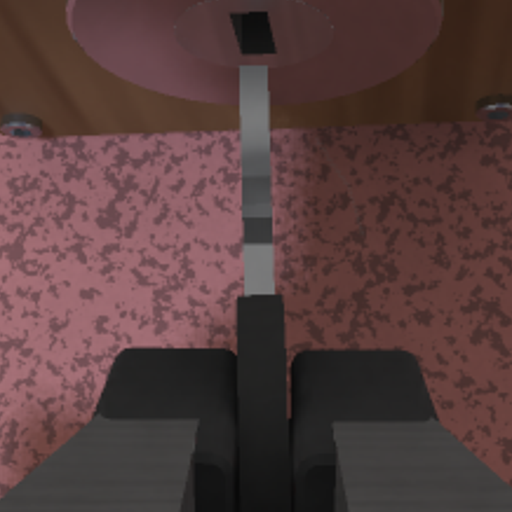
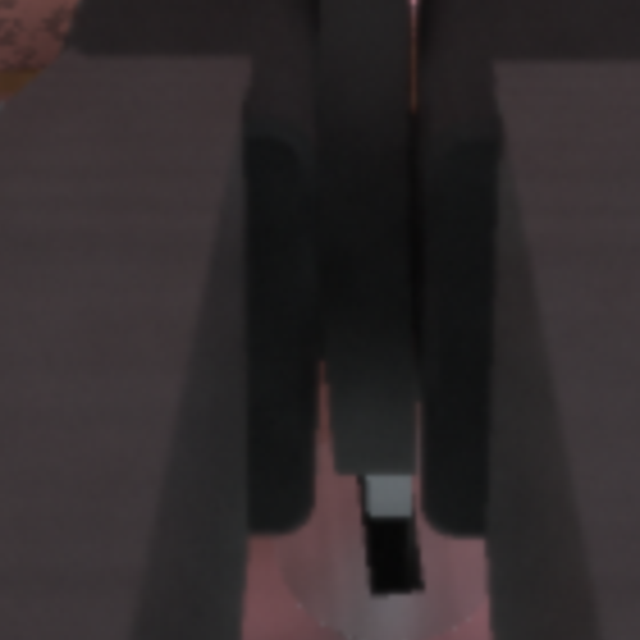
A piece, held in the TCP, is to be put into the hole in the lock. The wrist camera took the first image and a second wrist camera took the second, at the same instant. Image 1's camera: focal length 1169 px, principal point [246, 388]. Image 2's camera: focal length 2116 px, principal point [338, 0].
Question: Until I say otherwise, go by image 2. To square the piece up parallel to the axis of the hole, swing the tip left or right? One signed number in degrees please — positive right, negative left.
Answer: -2.1
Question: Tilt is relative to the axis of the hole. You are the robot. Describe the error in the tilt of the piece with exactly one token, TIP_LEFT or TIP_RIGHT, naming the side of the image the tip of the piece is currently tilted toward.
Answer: TIP_RIGHT
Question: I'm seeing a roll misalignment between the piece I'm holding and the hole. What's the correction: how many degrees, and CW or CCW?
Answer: 6.5° CCW
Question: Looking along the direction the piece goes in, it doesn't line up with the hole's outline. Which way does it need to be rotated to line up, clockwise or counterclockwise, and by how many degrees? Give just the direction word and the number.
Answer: counterclockwise 6.5
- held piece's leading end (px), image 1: [253, 71]
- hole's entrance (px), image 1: [253, 33]
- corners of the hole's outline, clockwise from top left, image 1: [229, 12], [267, 10], [276, 53], [241, 54]
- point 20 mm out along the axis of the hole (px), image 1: [250, 281]
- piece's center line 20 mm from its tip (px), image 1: [260, 320]
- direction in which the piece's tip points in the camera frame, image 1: [-0.02, -0.99, 0.17]
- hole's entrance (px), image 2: [390, 530]
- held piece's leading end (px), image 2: [391, 500]
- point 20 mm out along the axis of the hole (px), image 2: [395, 334]
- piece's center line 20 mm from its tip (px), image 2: [380, 298]
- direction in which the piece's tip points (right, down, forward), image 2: [0.04, 0.63, 0.77]
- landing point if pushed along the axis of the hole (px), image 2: [390, 526]
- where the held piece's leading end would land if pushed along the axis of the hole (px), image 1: [253, 35]
